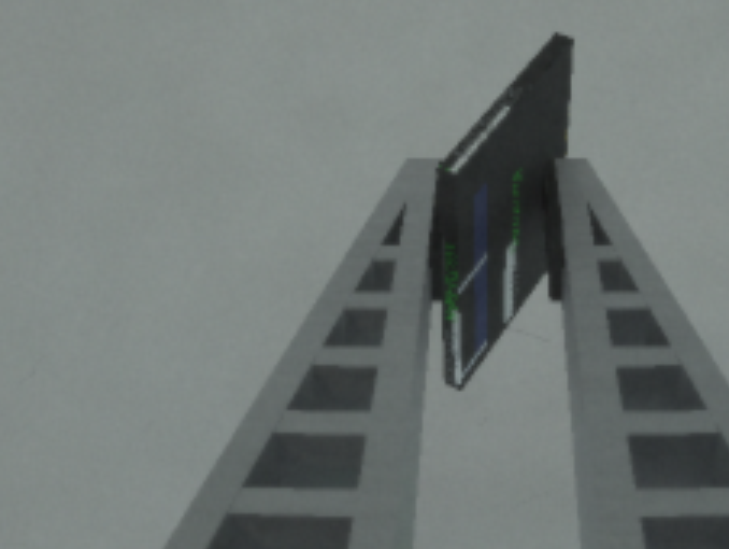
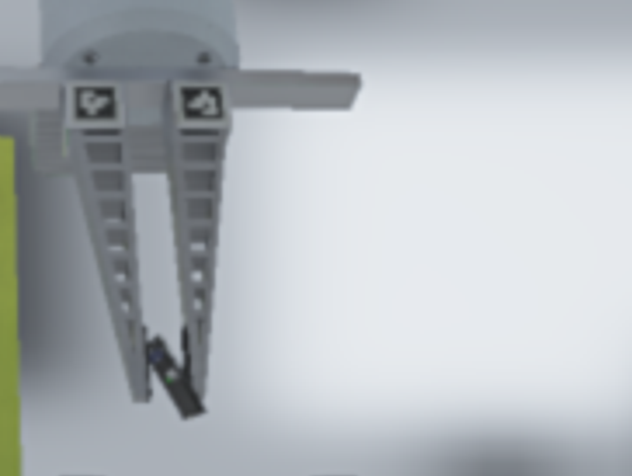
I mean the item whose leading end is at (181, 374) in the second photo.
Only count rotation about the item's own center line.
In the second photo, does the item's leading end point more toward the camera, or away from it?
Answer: toward

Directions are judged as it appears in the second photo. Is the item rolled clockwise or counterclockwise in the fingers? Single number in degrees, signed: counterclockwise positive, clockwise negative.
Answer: 29

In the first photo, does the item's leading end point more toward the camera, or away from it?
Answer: away

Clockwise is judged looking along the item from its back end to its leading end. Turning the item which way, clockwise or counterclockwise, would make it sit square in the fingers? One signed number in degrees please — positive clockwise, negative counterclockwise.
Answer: -29
